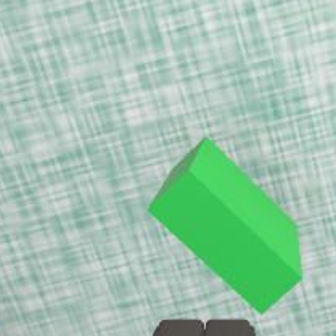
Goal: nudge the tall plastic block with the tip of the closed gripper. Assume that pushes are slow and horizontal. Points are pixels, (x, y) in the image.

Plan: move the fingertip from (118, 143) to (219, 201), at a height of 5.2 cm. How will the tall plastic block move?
It slides, and turns clockwise by about 10° (seen from above).
